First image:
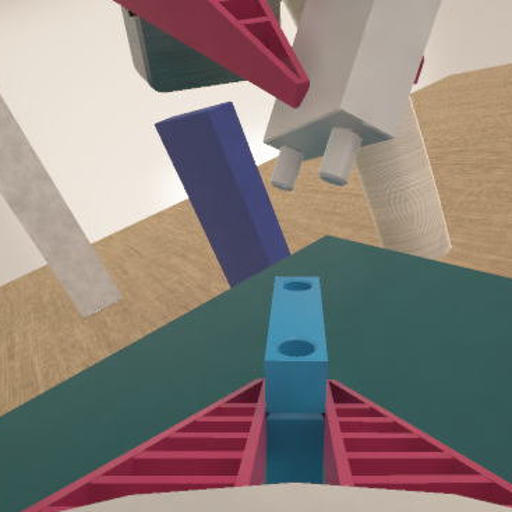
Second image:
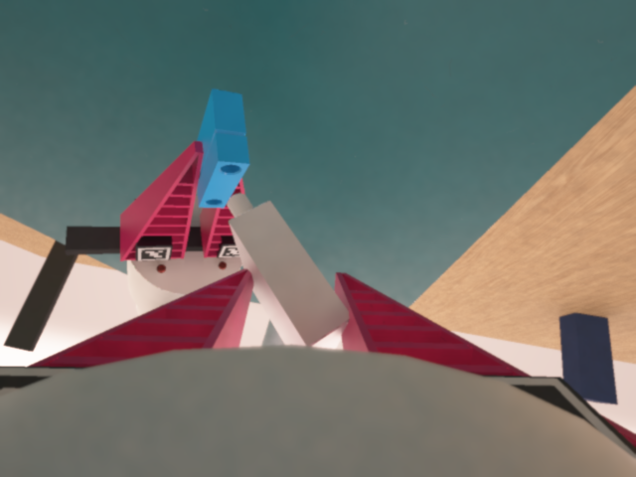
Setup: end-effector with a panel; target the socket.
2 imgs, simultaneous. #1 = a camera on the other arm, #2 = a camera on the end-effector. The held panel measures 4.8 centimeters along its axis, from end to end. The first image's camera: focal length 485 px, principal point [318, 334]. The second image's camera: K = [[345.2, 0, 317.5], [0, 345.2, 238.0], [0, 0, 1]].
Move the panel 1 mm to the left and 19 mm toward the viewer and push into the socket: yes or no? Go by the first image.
No. Swing the panel's rear end 17.5 deg to the left and 20.5 deg toward the viewer, pivoting on its leading end. Twist it 18.9 deg clockwise, as seen from its rear end. Then make that move, and slide it straight in.

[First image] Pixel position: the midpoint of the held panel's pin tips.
[303, 185]

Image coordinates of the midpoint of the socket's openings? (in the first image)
[296, 311]

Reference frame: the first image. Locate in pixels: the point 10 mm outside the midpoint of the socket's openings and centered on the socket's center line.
[297, 266]

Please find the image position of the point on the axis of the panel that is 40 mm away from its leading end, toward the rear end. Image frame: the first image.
[361, 5]

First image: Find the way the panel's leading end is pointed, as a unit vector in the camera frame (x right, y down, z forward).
[-0.32, 0.94, 0.10]

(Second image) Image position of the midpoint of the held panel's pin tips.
[242, 225]

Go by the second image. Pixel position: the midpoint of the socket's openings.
[221, 188]

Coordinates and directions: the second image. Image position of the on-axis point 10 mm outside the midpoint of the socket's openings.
[223, 211]

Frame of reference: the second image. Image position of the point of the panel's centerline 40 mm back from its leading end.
[307, 327]

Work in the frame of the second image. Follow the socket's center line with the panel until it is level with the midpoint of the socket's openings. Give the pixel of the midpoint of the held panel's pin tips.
[236, 165]

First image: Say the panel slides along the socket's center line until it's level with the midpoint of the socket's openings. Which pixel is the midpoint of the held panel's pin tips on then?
[301, 279]
